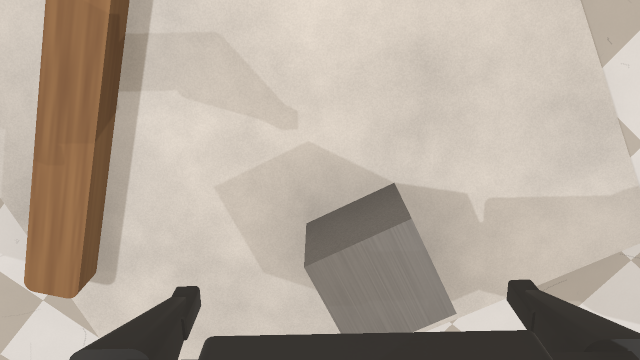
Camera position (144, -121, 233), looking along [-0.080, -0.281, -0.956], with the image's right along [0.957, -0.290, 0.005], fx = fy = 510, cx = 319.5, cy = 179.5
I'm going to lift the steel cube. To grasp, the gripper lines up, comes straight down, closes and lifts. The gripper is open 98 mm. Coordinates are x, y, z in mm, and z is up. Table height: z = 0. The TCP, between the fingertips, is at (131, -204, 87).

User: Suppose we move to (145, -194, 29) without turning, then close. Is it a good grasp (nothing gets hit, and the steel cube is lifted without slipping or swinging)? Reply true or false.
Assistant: false

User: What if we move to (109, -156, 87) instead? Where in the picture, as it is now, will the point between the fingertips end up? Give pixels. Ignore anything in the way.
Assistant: (240, 176)

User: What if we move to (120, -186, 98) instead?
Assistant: (304, 270)

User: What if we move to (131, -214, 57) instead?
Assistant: (355, 276)
